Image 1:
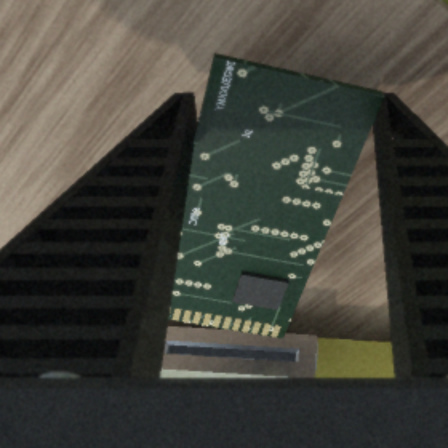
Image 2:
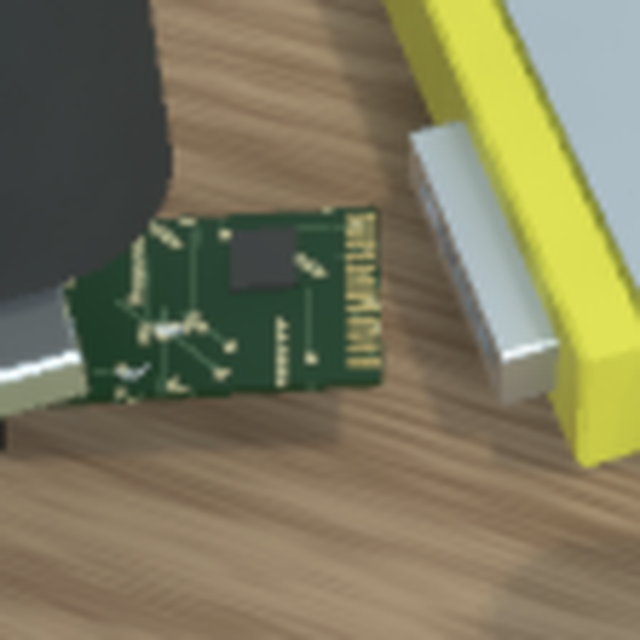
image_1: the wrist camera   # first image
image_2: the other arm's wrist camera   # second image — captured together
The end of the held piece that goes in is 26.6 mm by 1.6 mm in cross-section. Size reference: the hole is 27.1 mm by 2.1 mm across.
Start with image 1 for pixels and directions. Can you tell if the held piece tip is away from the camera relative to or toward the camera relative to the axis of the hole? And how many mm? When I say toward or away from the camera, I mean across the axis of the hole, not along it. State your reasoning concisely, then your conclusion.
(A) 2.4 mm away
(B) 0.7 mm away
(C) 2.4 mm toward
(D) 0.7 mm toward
Image 1: leading end at (218, 325), hole at (231, 351)
Image 2: leading end at (380, 293), hole at (454, 266)
Let g be the gap along the axis, d the offset away from image 1's camera, and s the offset to the right in image 1
s ≈ -2.0 mm
In image 1 it looks 5.3 mm out along the axis: 0.58 g + 0.81 d + 0.01 s = 5.3
In image 2 it looks 9.6 mm out along the axis: 0.98 g + 0.12 d + 0.13 s = 9.6
Solving: g = 10.1 mm, d = -0.7 mm
=> D
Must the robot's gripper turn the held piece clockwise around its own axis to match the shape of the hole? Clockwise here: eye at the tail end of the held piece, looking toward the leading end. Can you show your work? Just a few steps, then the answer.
Across its leading end, its midline runs from (152, 314) to (282, 336)
Matched to the hole, that would run from (153, 310) to (282, 340)
So it's rolled about 4° counterclockwise
=> Yes
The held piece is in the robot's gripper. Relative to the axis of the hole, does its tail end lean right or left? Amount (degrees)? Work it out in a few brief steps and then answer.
Leading end at (218, 325)
50 mm back along its center line: (279, 139)
If it were straight, that would be at (195, 131)
The difference has a component of 82.1 px right
At about 6.25 px/mm, that's 82.1 / 6.25 = 13.1 mm
Its tail end leans asin(13.1 / 50) = 15° that way, so its leading end points left
=> 15 degrees right
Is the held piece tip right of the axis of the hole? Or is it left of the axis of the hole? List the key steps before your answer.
Leading end at (218, 325), hole at (231, 351)
Gap along the axis ≈ 10.2 mm
Pushed straight in, it lands at (222, 355)
Its miss has a component of 9.5 px left
Scale that way ≈ 4.82 px/mm
Offset = 9.5 / 4.82 = 2.0 mm
=> Left
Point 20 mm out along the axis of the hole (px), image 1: (224, 289)
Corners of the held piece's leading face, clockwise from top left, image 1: (152, 310), (283, 332), (282, 339), (151, 317)
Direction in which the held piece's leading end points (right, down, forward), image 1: [-0.27, 0.75, 0.61]
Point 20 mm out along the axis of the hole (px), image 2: (299, 309)
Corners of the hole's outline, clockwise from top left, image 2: (420, 177), (490, 349), (490, 359), (420, 187)
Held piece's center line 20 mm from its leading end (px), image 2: (216, 303)
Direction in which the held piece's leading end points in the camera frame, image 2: [1.00, -0.06, 0.01]
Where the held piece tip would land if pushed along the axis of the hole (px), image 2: (458, 271)
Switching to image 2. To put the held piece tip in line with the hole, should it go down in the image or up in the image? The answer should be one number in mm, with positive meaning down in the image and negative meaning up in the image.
-0.8
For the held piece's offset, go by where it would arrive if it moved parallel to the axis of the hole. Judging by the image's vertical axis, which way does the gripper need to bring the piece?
Up
